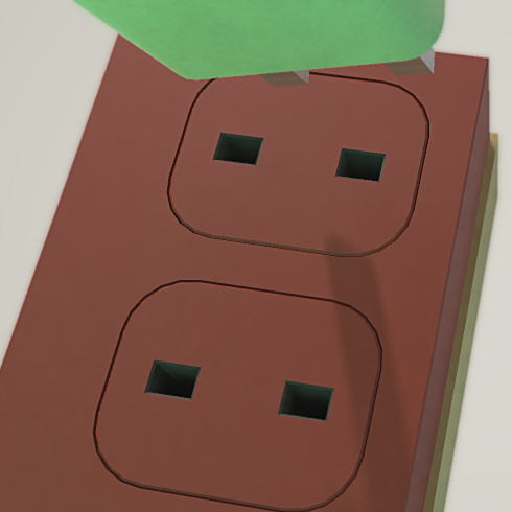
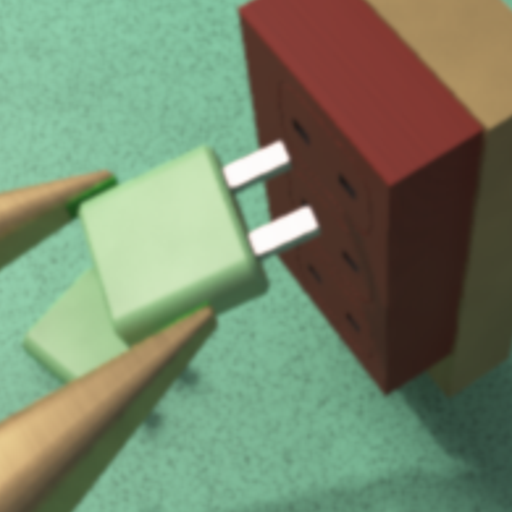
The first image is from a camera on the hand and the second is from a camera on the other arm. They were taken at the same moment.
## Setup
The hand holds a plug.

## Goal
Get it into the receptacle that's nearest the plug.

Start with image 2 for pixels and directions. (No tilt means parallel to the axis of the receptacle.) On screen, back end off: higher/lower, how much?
Higher, 6°
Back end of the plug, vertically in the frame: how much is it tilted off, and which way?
6°, up
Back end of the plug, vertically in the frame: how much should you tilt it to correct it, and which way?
6°, down
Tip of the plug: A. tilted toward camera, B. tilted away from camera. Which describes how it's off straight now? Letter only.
A
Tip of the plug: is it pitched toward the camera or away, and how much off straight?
Toward, 18°
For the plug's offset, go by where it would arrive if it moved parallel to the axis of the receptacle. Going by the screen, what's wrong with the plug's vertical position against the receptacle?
It's low
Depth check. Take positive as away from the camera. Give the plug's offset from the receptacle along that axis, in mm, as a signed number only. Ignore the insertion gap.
-13.7
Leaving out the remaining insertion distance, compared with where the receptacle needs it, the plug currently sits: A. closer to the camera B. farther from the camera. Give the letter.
A
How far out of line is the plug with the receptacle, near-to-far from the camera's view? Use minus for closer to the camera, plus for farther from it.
-13.7 mm
